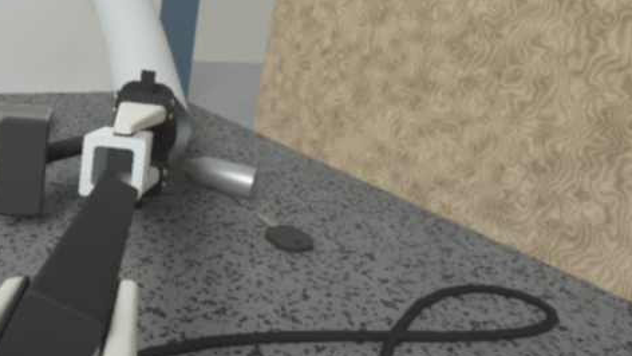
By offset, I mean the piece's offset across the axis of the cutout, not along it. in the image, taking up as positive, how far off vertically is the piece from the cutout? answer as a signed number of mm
-11.0 mm
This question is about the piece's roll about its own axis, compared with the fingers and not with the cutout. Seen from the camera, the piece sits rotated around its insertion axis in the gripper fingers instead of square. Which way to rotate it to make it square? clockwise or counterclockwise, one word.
counterclockwise
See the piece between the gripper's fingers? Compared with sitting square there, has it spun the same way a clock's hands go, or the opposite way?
It has spun the same way as a clock's hands, by 26°.
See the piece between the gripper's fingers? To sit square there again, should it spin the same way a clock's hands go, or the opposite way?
It should spin the opposite way to a clock's hands, by 26°.
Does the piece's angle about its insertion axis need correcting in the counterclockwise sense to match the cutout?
Yes.
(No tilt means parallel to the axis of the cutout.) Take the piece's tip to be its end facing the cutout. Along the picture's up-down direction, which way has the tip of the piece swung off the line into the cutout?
Upward
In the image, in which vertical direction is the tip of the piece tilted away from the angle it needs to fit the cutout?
Up
